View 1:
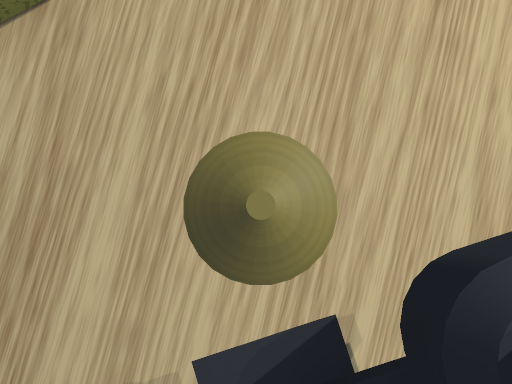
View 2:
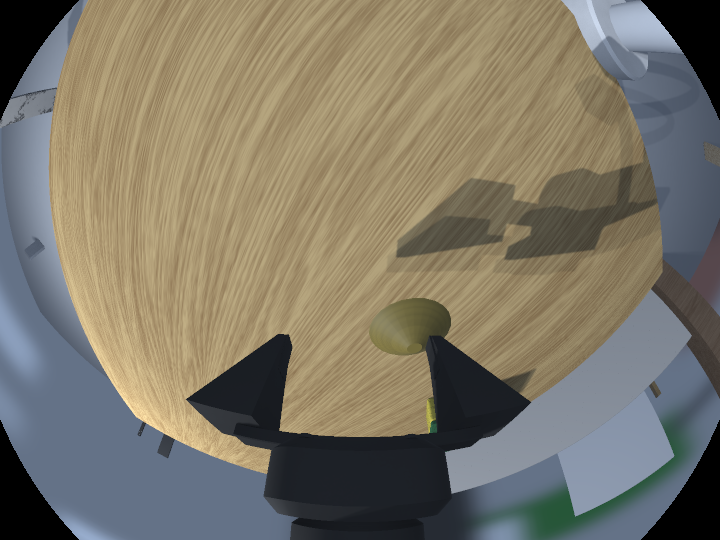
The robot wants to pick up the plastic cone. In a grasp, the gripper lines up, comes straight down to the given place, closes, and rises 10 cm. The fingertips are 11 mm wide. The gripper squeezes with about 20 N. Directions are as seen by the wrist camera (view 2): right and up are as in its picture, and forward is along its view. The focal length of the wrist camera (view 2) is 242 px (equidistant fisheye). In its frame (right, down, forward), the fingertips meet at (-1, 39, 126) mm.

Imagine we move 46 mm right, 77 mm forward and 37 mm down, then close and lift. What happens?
It slips out as the fingers close.
